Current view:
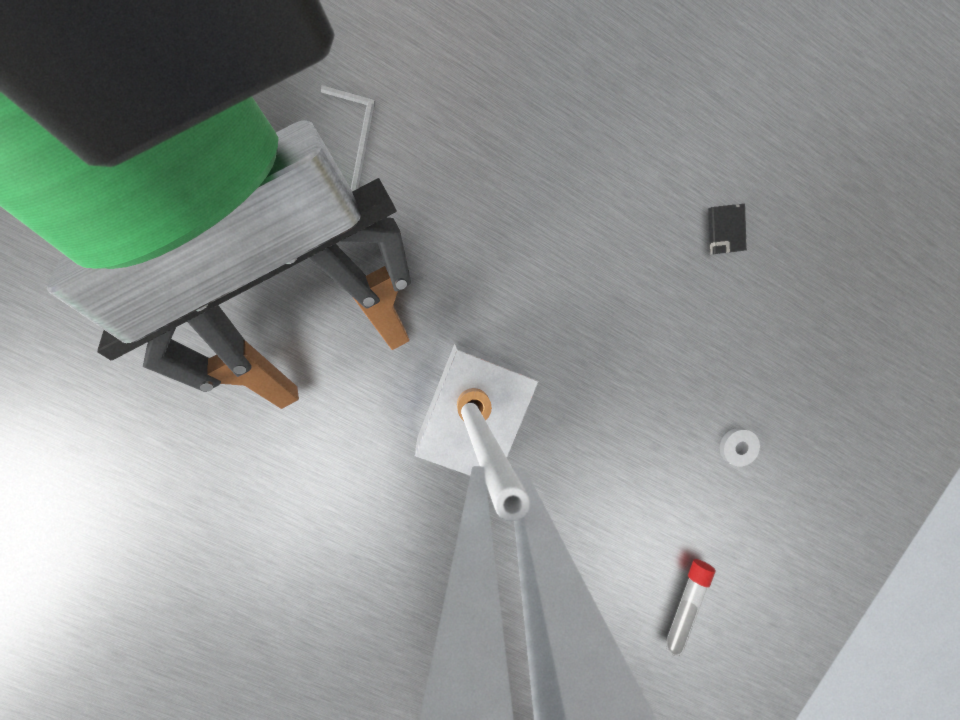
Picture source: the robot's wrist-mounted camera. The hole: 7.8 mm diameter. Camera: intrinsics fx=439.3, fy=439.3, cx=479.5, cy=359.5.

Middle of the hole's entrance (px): (474, 408)
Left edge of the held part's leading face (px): (461, 411)
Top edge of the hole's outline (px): (474, 399)
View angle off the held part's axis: 13 degrees
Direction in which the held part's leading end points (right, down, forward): [-0.11, -0.08, 0.99]
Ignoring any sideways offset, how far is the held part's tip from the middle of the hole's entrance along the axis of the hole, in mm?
Unclear when looking along the axis: about 1 to 22 mm. A look from the side would settle it.
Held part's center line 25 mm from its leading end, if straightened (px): (475, 428)
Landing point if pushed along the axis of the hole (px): (468, 404)
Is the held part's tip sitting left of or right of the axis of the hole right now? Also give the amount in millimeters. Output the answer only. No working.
2.9 mm left
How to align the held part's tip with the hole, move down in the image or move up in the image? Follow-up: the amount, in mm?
1.7 mm down
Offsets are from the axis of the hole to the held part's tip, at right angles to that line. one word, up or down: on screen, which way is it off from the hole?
up
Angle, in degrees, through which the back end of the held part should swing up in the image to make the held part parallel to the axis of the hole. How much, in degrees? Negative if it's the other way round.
-3
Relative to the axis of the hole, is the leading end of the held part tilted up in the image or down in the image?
Down
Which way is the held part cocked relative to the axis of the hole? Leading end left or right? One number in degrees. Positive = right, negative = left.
-1
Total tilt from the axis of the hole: 3 degrees
